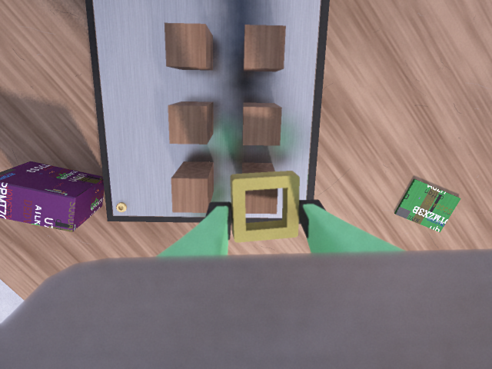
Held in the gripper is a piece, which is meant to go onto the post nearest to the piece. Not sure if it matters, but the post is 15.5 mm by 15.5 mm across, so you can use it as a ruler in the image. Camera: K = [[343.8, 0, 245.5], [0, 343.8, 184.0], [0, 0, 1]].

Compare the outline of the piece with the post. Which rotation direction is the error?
Counterclockwise
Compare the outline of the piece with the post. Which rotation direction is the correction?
Clockwise
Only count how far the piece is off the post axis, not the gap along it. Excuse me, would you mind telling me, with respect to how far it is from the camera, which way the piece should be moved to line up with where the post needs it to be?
Farther from the camera
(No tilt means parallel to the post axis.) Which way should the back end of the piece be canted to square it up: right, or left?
It should be canted left.
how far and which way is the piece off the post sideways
0.8 mm right
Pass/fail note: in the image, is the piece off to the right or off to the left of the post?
Off to the right
